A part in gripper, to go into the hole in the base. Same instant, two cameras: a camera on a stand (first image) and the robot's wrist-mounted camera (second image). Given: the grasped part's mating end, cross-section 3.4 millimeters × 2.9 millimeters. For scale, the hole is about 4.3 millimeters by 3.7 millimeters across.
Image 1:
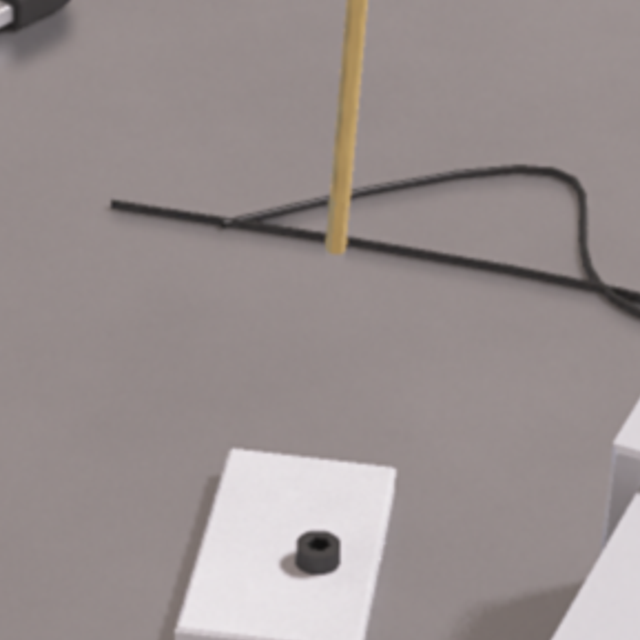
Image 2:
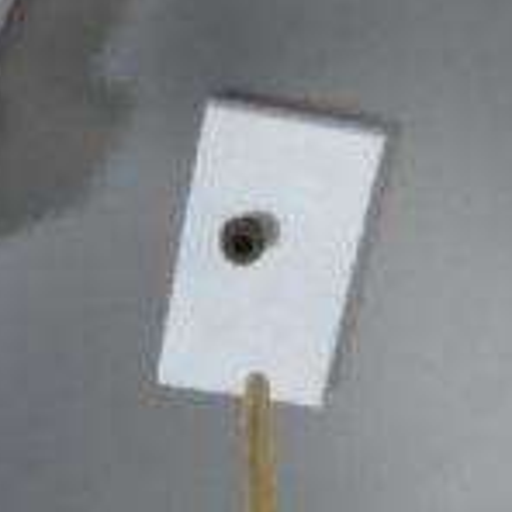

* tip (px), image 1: x=335, y=250
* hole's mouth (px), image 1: x=318, y=543
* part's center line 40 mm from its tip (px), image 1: x=354, y=29
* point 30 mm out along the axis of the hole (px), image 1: x=325, y=404
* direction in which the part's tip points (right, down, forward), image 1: [-0.07, 0.86, 0.50]
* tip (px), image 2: x=257, y=381
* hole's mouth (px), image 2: x=242, y=244
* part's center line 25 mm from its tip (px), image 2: x=259, y=479
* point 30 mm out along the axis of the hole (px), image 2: x=248, y=307
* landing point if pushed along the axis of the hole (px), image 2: x=242, y=230
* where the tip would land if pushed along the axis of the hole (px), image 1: x=319, y=552

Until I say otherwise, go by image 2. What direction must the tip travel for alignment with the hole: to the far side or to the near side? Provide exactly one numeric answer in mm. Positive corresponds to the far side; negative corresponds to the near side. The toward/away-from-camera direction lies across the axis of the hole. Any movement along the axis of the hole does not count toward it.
+3

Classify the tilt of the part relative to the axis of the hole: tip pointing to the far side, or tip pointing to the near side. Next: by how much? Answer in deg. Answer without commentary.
near side, 1°

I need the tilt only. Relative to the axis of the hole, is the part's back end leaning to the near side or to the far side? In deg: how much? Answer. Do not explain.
far side, 1°

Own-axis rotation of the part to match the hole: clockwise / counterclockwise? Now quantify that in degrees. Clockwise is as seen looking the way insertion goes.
Hard to tell from this view: probably between 30° clockwise and 14° counterclockwise. I'd look again from closer, or from another side.

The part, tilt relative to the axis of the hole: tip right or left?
right

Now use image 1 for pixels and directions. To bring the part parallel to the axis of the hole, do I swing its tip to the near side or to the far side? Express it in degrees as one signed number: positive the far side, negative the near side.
+1
